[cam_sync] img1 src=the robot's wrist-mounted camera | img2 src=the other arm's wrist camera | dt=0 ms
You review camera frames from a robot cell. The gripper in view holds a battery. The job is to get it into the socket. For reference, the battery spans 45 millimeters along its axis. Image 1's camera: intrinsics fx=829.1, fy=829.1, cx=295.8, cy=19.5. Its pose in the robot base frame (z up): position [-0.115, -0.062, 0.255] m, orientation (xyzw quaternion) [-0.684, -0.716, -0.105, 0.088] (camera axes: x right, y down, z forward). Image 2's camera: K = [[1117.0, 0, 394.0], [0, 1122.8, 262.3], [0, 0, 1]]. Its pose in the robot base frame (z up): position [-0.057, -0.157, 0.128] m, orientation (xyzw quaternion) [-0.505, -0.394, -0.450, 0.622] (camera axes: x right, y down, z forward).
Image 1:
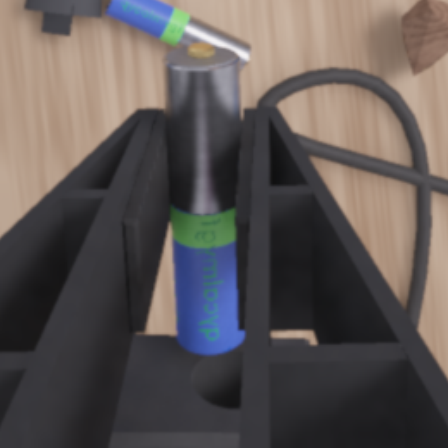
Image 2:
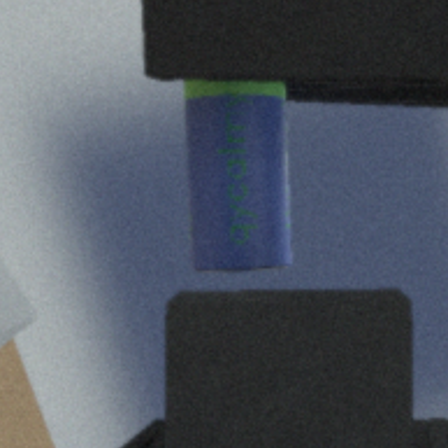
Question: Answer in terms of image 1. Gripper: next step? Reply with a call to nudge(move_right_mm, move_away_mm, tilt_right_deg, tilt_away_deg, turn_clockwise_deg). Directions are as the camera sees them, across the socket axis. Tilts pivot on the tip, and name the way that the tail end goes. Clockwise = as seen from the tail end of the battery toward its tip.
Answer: nudge(3.8, -5.3, 7, -1, 0)
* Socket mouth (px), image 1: (232, 378)
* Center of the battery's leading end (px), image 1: (211, 333)
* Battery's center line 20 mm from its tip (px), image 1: (207, 214)
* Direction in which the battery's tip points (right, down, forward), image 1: [0.00, 0.96, 0.28]
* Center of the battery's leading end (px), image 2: (241, 269)
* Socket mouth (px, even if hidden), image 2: (297, 300)
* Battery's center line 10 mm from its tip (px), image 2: (237, 173)
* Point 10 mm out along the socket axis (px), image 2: (297, 208)
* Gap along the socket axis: 3.2 mm
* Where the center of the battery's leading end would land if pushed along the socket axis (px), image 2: (241, 299)
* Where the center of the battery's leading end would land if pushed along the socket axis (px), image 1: (209, 351)

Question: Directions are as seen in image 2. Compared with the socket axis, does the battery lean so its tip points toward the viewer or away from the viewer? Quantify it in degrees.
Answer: Away, 7°
